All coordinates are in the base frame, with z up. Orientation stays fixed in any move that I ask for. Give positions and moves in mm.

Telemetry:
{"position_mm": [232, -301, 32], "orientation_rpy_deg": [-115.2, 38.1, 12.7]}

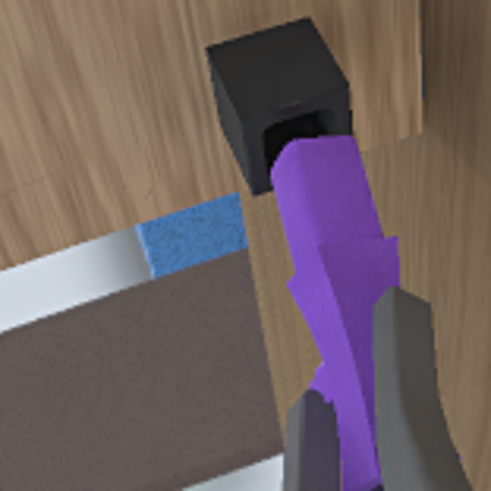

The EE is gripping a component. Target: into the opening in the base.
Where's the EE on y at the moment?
-301
